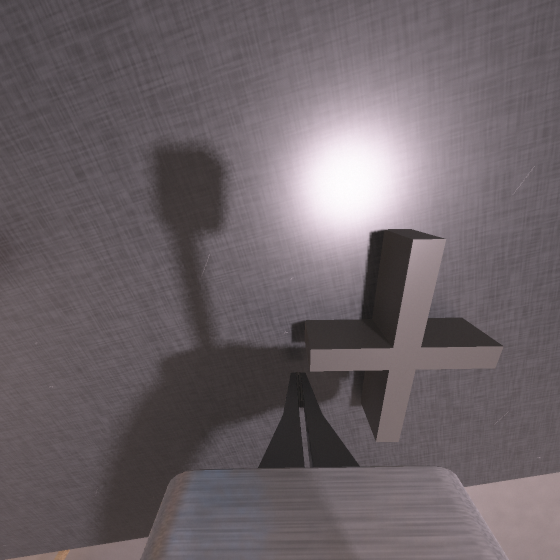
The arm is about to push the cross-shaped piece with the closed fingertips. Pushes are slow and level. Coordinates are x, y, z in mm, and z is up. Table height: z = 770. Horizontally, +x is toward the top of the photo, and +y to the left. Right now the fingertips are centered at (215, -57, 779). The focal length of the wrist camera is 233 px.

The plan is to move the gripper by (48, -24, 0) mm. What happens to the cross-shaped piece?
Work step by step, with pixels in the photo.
The push goes from (298, 375) to (339, 314).
In the photo, it goes mostly up.
The center of mass is at (392, 342). Projected to the push's height, it's at (387, 336).
The push's line passes left of the center of mass.
Pushing up, left of the center of mass, turns it clockwise.
Answer: It slides, and turns clockwise by about 25° (seen from above).
